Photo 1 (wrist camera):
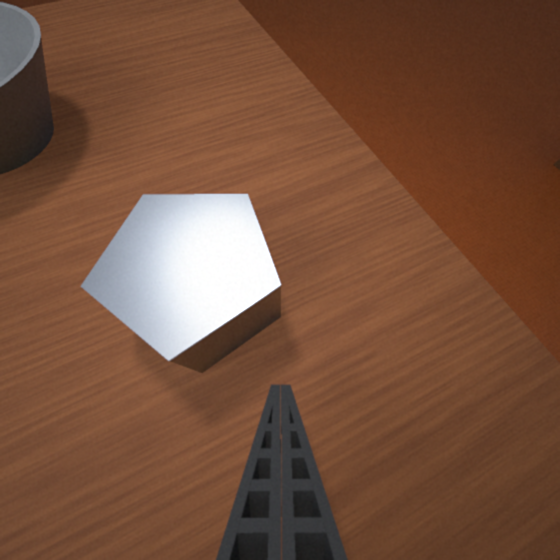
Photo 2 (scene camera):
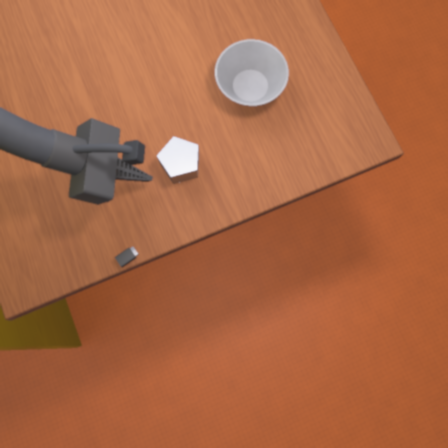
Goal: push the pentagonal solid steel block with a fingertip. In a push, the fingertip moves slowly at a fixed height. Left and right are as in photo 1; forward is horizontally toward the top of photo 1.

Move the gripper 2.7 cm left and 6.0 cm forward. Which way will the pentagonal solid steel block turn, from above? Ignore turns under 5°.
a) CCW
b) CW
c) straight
a

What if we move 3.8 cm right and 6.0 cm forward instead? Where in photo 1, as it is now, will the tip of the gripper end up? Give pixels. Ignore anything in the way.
(356, 267)

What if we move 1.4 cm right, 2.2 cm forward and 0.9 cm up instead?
(314, 340)

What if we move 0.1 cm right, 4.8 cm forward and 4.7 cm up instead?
(282, 234)

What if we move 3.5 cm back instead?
(280, 508)
